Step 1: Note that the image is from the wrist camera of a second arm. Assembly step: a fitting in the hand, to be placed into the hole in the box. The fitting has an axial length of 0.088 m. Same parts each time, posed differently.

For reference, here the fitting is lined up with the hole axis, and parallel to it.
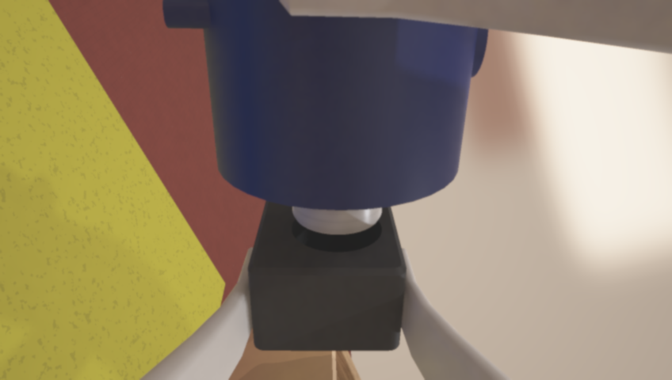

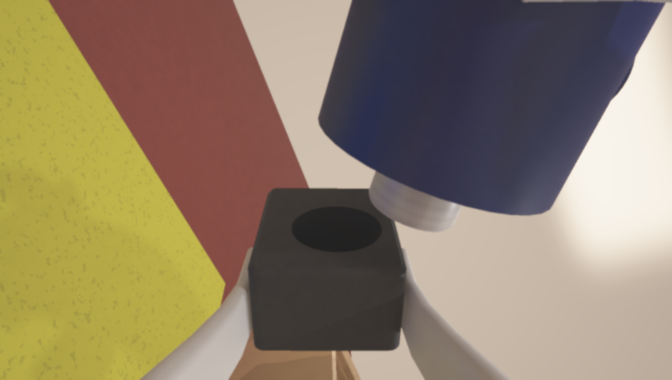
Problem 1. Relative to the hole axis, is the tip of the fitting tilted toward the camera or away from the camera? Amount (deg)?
2 degrees toward

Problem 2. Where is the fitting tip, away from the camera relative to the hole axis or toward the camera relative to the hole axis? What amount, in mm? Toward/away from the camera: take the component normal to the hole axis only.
0.2 mm toward

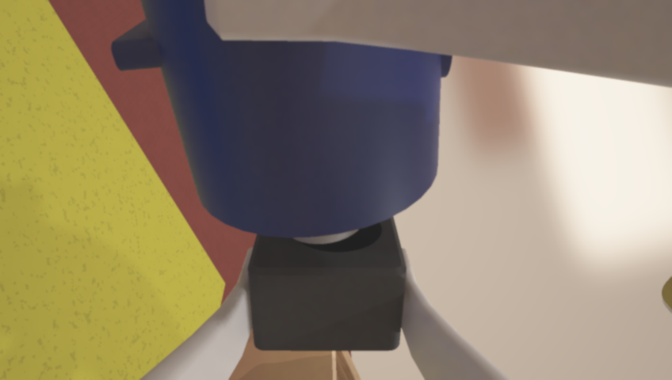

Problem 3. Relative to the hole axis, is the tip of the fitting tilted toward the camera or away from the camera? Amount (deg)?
7 degrees away

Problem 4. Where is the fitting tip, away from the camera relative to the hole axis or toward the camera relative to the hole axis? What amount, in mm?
0.3 mm away

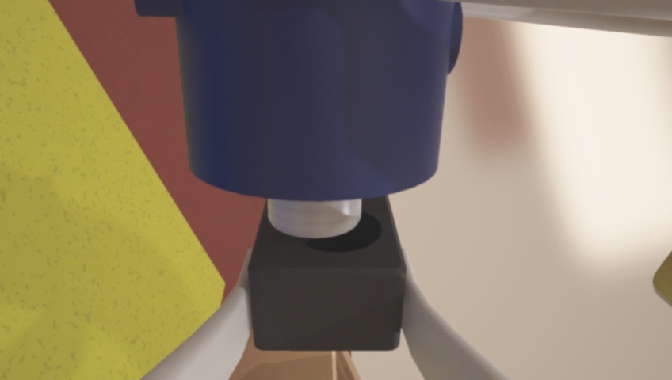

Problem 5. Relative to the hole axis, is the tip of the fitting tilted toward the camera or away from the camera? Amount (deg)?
5 degrees toward

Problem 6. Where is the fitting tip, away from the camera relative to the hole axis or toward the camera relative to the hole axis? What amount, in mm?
4.3 mm toward

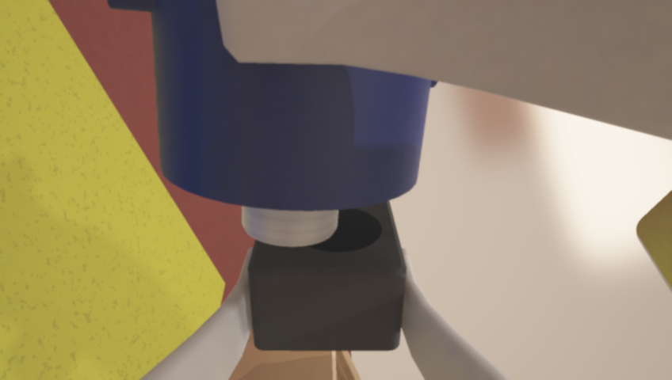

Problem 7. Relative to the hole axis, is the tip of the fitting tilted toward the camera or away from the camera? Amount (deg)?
6 degrees toward

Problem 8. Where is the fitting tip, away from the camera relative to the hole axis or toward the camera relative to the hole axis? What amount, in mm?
7.5 mm toward

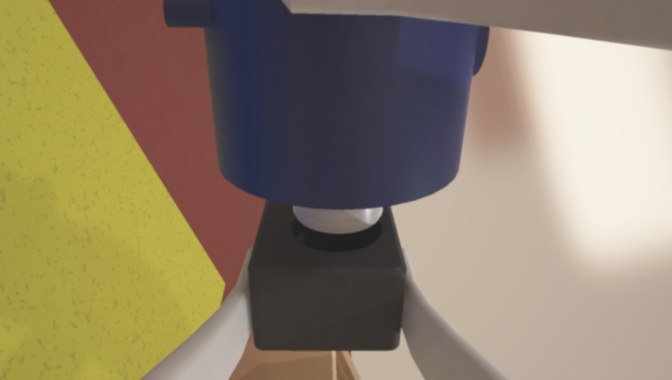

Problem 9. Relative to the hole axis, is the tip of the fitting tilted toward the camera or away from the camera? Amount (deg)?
0 degrees

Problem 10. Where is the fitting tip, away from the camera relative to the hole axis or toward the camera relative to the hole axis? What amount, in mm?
0.1 mm away

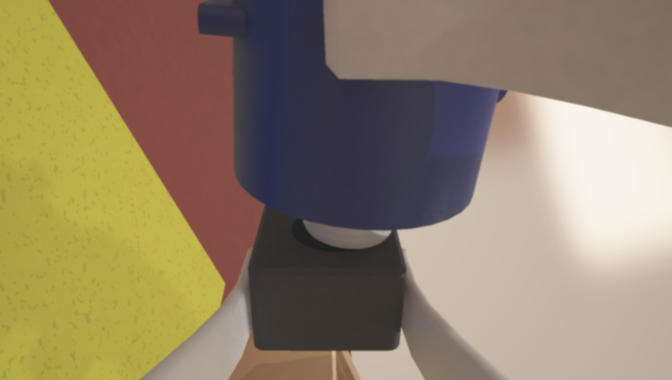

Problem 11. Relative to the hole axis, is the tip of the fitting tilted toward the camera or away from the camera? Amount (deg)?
1 degree away

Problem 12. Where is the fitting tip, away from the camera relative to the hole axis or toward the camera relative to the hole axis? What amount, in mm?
1.2 mm toward
